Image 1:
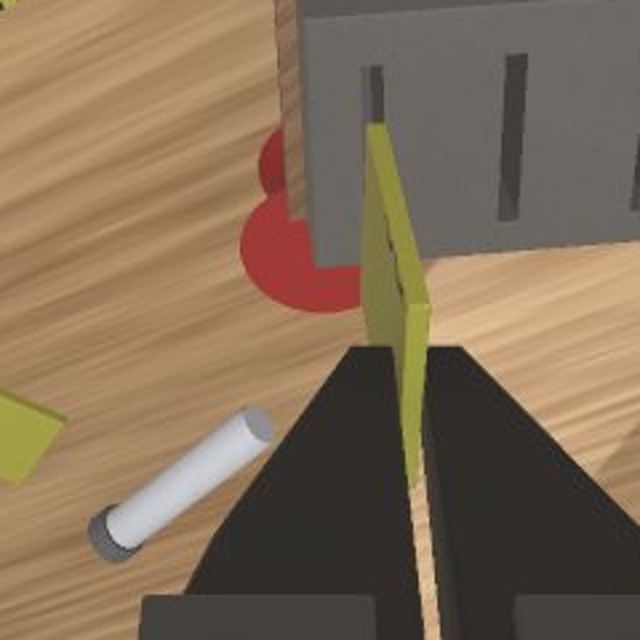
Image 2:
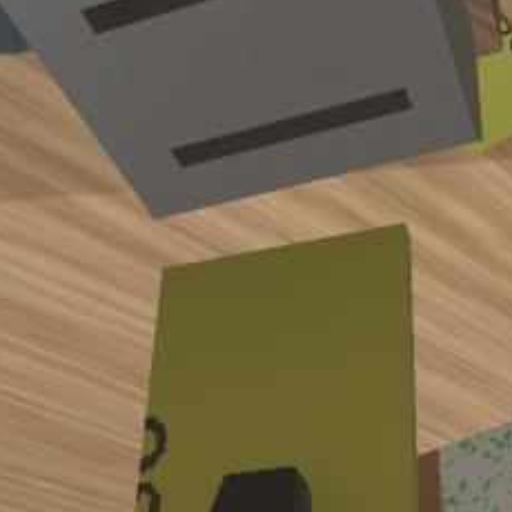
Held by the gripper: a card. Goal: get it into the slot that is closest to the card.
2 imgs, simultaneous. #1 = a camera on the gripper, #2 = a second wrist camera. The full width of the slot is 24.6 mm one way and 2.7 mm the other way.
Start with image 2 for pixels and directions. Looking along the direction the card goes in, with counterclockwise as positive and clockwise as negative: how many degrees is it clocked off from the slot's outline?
-3°
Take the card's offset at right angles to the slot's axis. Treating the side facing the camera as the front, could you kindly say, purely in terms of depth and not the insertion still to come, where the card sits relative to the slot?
Behind it
